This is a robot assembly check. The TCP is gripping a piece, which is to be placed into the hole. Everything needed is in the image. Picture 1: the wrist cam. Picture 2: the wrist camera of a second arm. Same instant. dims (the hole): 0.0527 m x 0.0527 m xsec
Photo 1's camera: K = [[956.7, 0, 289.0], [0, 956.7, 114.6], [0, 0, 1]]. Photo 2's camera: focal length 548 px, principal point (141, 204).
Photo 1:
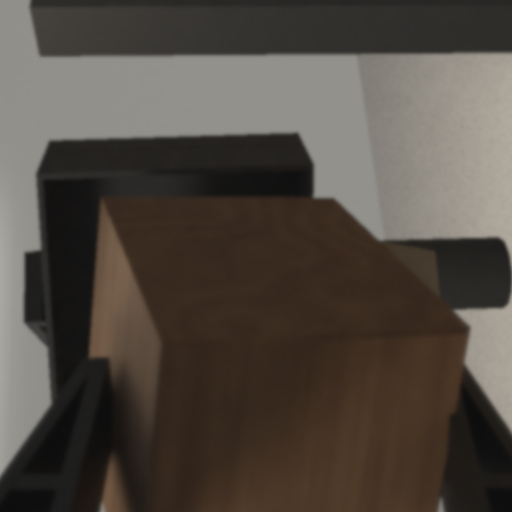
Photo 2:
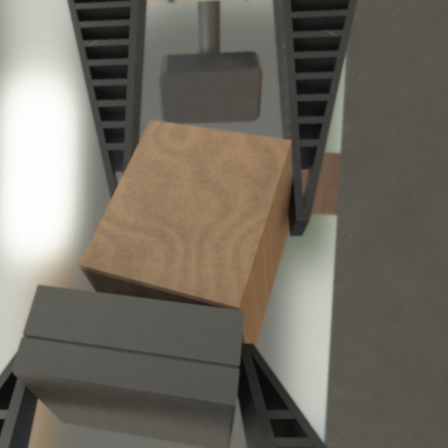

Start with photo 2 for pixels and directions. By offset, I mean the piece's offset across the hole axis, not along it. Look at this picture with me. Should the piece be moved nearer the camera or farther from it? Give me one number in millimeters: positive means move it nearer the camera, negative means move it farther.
-1 mm
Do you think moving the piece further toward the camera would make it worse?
Yes
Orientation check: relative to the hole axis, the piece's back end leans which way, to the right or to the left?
right
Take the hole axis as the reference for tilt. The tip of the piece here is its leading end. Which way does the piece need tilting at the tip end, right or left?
Right
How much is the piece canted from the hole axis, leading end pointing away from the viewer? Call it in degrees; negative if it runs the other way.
3
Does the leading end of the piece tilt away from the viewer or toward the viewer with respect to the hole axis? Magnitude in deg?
away, 3°
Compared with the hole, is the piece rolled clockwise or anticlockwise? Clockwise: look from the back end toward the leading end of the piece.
clockwise
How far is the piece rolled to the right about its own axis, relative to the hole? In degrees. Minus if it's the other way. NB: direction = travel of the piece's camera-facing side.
-7
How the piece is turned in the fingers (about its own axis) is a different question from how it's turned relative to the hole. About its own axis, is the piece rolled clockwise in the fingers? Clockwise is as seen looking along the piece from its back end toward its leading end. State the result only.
yes
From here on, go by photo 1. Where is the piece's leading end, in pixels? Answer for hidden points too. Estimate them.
(209, 305)
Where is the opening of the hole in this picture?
(180, 295)
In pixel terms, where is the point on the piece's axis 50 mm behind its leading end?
(288, 449)
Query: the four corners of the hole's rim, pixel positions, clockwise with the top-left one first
(42, 179), (308, 170), (305, 400), (57, 417)
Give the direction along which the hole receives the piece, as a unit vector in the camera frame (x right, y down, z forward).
[-0.13, -0.26, 0.96]
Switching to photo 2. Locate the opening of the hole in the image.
(147, 334)
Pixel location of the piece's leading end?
(168, 321)
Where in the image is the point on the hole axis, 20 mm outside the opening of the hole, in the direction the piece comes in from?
(158, 275)
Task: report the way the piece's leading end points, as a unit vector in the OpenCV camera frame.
[-0.36, 0.80, -0.47]
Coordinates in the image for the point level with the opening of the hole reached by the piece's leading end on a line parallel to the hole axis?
(165, 337)
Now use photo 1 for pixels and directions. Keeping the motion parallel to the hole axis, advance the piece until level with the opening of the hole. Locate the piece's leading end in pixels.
(208, 295)
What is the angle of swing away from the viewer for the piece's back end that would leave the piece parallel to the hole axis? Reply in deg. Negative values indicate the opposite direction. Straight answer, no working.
-1
